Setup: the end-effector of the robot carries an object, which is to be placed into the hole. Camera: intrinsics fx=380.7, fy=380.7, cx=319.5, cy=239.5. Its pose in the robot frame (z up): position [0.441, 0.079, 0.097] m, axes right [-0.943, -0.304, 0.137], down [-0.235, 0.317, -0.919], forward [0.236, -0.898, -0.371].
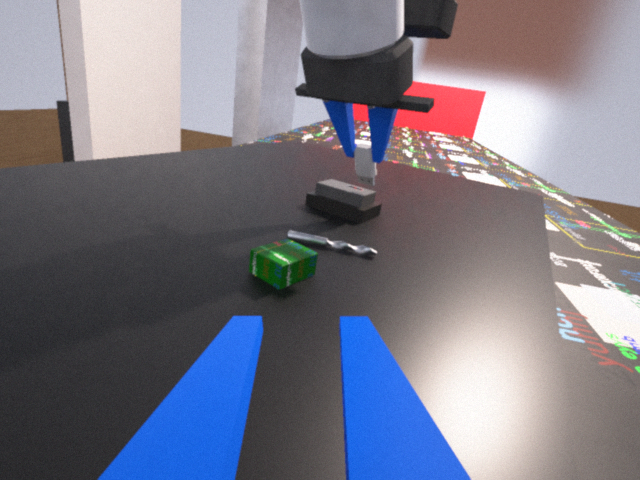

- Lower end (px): x=367, y=183
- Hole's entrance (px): x=354, y=187
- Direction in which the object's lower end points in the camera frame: [0.15, 0.71, 0.69]
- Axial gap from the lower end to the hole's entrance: 8.2 mm
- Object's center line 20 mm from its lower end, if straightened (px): x=371, y=158
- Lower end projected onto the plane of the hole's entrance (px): x=365, y=192
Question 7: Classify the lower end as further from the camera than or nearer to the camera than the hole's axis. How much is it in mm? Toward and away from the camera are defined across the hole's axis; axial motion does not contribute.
Hard to tell from this view: somewhere between 21.0 mm nearer and 5.0 mm nearer. A closer look or another angle would help.
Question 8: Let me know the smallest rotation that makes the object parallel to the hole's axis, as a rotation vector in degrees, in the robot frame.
[26, -9, 0]
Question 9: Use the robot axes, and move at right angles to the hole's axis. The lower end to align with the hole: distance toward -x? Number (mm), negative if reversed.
-10.9
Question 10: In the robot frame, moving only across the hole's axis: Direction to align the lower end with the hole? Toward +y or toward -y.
-y
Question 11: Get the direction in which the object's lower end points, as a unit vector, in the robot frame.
[-0.15, -0.44, -0.89]
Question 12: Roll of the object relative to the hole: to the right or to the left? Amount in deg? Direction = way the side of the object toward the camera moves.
Unclear from this view: somewhere between 7.0° left and 21.0° right. A closer look or another angle would help.
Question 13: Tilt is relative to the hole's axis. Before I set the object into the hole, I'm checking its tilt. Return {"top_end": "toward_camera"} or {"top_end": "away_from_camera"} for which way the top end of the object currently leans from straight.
{"top_end": "toward_camera"}
